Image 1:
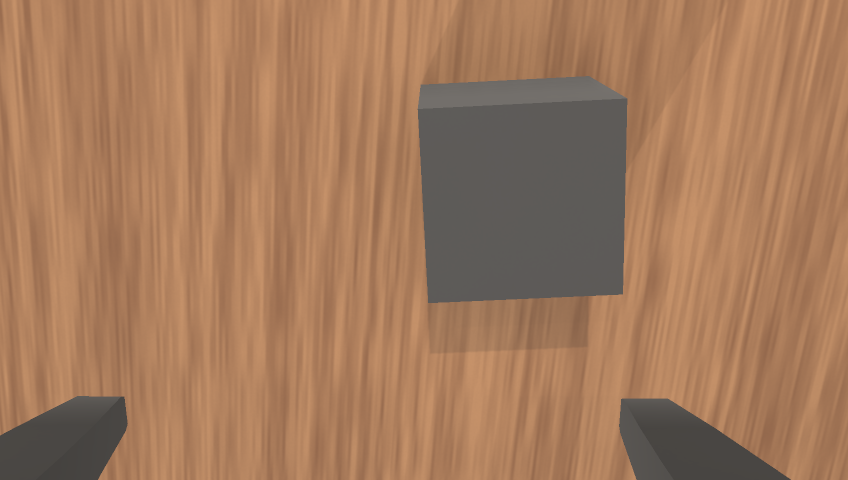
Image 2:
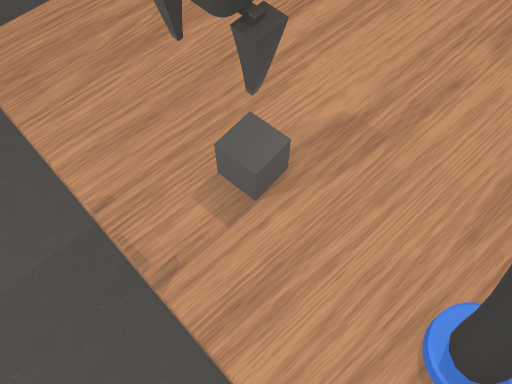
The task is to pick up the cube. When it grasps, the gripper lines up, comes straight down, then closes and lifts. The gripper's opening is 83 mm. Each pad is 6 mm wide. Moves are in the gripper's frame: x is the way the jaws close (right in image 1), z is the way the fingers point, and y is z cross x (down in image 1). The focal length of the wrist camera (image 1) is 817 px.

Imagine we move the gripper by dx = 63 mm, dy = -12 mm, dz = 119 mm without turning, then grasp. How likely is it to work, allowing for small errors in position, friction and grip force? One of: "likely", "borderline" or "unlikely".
unlikely

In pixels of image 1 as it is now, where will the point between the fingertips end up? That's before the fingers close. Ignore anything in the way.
[609, 180]

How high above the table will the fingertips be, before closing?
28 mm
